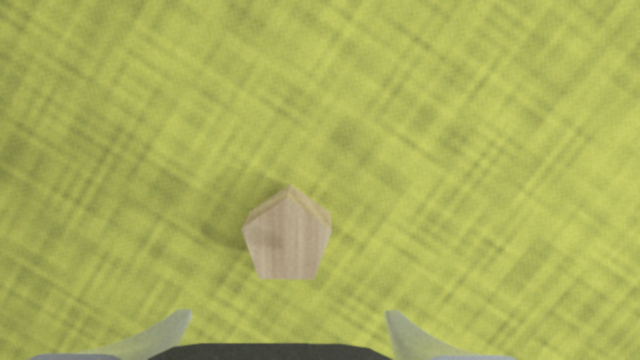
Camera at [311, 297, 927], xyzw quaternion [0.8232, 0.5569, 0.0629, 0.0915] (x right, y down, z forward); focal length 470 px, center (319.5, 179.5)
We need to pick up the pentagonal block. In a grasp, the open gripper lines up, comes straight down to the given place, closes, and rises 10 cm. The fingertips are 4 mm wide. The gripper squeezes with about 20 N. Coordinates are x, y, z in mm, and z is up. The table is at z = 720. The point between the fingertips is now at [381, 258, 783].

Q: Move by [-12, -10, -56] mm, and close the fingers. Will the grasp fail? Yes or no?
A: No

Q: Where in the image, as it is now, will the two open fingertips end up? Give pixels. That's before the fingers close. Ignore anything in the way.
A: [193, 236] and [337, 237]

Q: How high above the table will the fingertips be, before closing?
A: 7 mm
